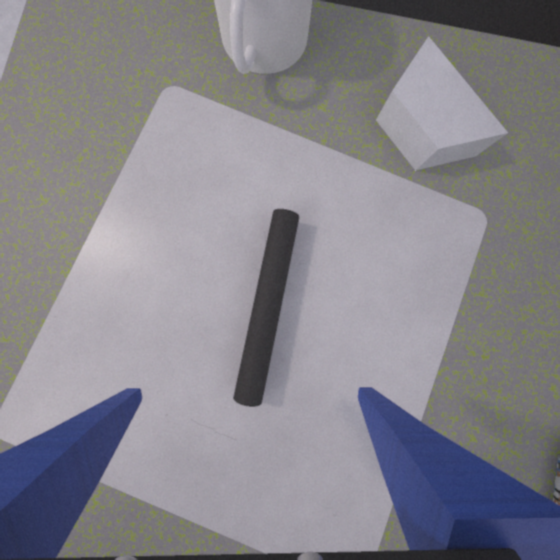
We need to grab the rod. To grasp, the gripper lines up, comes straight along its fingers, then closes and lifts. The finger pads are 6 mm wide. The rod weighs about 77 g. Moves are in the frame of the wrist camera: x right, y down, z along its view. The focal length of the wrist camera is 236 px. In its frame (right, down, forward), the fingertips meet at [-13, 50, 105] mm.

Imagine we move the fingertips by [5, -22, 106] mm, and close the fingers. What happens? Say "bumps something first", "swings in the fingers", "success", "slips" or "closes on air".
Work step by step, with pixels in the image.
Open fingertips: [217, 311] and [324, 311]
Their height above the table: 12 mm
Way in: clear.
The fingers overlap it by 15 mm from their tips.
Width at the pads: 26 mm
Once gripped, the pads press on it about 10° from head-on.
Weight: about 77 g
Center of mass: [267, 303]
The pads can hold that.
Answer: success

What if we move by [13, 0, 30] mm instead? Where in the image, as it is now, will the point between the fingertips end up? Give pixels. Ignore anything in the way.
[279, 367]

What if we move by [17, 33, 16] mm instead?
[287, 442]

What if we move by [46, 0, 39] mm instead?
[334, 362]

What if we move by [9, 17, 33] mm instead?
[273, 395]

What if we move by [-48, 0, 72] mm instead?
[198, 347]

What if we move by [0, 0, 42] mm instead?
[259, 360]

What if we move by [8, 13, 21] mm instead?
[270, 399]

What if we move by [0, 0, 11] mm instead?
[254, 381]
